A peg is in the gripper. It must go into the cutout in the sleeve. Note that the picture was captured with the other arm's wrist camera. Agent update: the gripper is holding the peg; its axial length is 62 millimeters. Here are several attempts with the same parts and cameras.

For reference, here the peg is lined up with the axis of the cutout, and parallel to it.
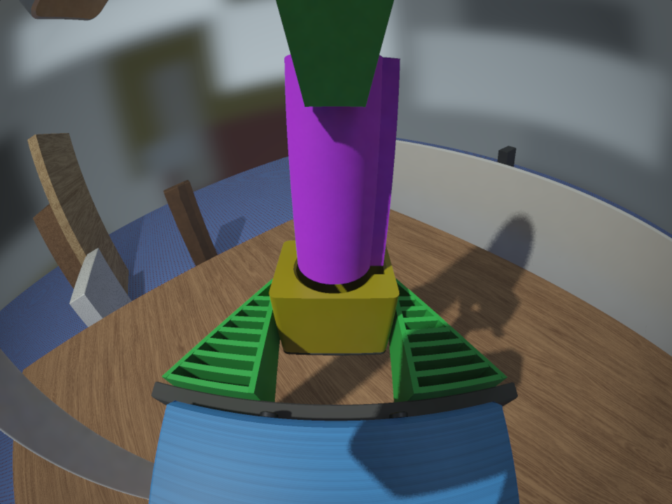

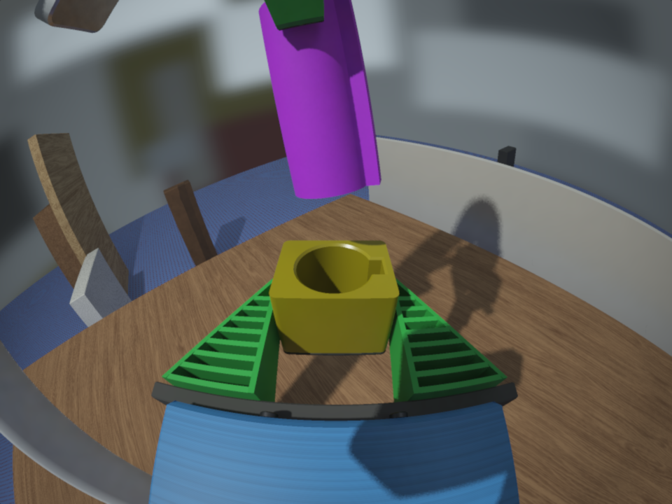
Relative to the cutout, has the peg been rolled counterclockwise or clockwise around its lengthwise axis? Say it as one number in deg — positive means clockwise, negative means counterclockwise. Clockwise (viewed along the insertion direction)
13

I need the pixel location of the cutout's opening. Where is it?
(334, 265)

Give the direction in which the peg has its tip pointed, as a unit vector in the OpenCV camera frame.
[0.17, 0.87, 0.47]

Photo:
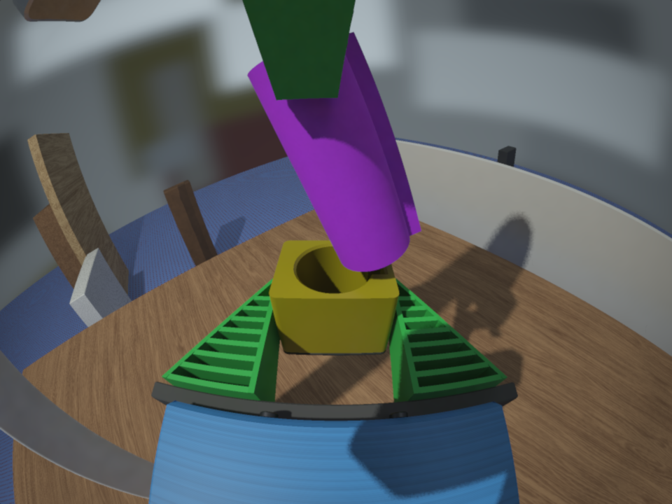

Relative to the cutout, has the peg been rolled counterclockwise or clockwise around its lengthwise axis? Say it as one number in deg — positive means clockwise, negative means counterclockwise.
-9

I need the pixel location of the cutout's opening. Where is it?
(334, 265)

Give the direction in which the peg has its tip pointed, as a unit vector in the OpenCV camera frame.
[0.38, 0.75, 0.55]

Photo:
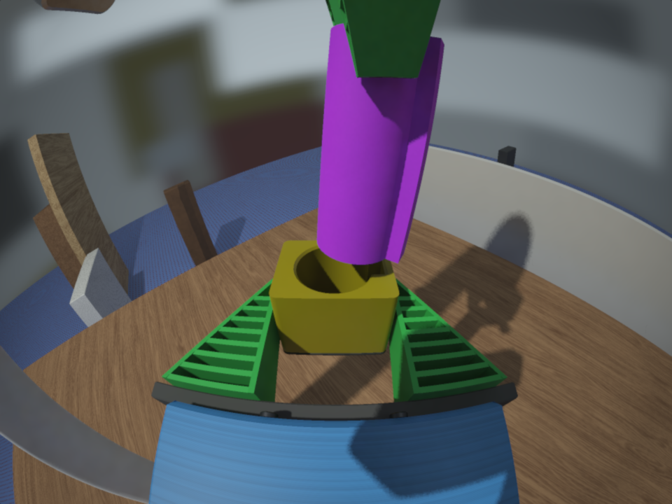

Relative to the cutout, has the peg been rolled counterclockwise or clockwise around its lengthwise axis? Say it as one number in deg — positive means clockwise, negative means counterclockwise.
29

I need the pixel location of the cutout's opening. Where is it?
(334, 265)

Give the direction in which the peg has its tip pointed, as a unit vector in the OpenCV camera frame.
[-0.08, 0.82, 0.57]

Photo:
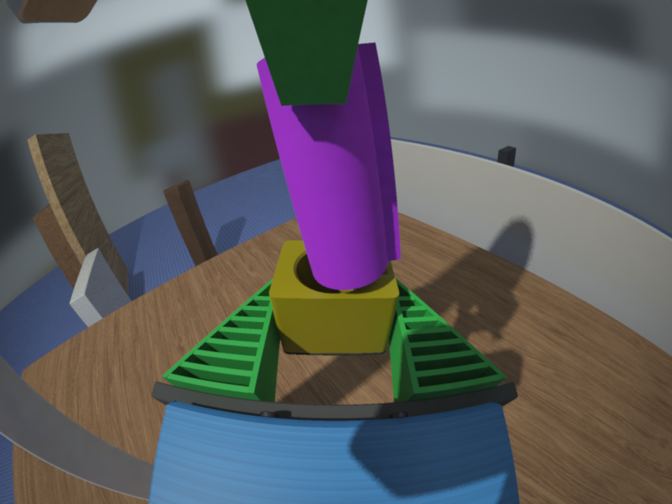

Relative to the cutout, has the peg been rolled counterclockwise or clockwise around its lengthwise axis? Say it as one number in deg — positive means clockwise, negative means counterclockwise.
-6

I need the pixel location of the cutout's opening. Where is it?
(334, 265)

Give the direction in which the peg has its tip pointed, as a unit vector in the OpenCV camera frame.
[0.18, 0.81, 0.55]

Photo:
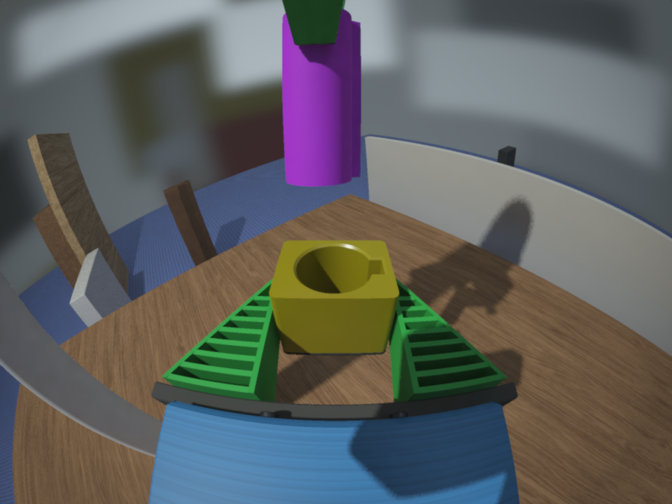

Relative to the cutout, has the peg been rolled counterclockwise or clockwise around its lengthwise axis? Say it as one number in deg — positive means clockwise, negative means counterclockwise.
-27

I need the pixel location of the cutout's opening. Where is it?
(334, 265)

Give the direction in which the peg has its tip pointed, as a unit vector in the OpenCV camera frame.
[0.01, 0.89, 0.46]

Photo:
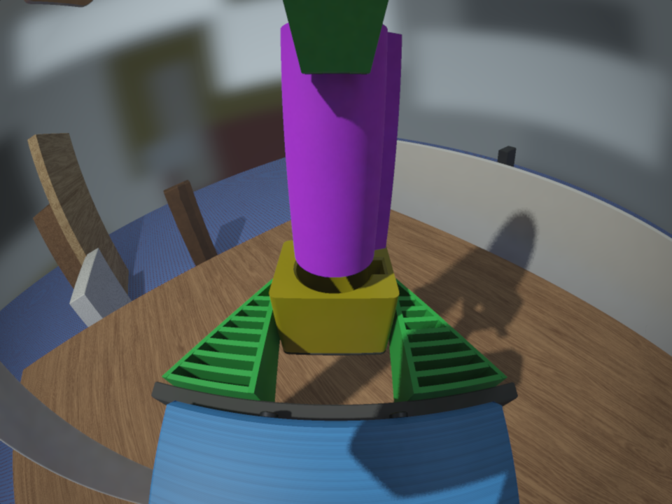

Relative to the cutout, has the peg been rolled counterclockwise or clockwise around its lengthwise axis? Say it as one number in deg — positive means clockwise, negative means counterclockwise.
-18

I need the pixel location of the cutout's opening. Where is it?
(334, 265)

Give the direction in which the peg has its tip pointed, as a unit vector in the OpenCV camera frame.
[0.00, 0.81, 0.58]
